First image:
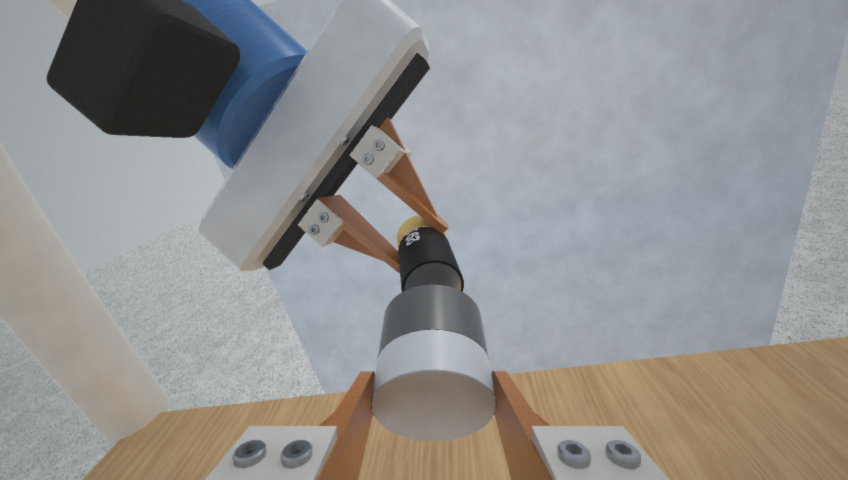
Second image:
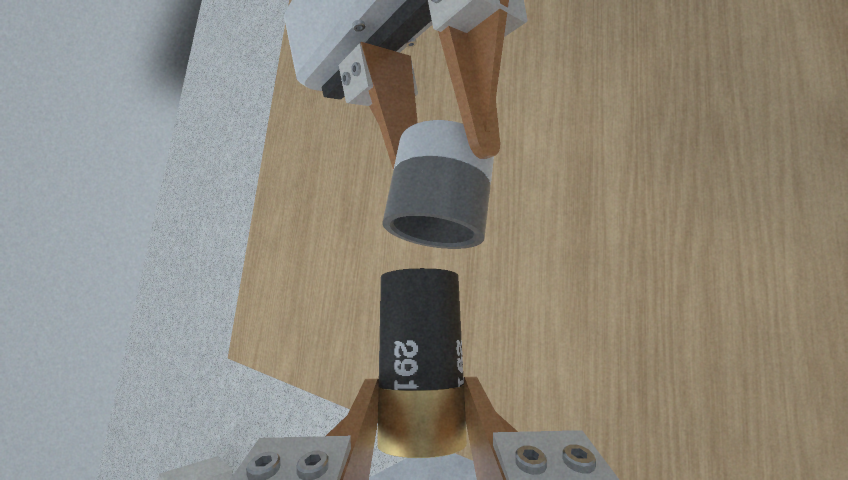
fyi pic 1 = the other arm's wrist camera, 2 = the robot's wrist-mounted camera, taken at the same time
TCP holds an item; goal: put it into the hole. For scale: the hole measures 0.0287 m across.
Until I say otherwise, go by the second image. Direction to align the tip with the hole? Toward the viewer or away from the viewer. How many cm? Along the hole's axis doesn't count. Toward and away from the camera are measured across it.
0.12 cm away

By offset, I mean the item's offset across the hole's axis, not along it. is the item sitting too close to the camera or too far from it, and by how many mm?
too close to the camera, 1.2 mm

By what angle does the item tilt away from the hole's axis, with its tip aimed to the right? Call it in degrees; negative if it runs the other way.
-10

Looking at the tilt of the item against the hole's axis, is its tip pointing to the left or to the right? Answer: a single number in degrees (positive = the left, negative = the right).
10

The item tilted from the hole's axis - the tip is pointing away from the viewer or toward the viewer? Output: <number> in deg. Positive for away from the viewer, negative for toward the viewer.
0
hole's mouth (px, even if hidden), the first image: (432, 321)
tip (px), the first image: (433, 288)
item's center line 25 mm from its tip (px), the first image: (426, 259)
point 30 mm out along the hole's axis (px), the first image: (431, 271)
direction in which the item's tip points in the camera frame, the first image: [0.11, 0.43, -0.90]
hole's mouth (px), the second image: (432, 233)
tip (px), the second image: (419, 275)
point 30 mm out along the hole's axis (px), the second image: (418, 318)
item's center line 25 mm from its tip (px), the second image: (420, 354)
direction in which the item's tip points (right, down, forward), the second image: [-0.02, -0.95, 0.30]
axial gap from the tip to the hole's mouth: 1.61 cm
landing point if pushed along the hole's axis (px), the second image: (427, 231)
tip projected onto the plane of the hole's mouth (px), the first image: (433, 317)

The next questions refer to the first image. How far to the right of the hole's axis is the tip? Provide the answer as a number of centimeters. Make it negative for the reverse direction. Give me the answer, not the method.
0.05

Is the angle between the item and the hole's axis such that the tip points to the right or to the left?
right

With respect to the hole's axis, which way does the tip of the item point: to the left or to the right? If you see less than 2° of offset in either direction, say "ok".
right
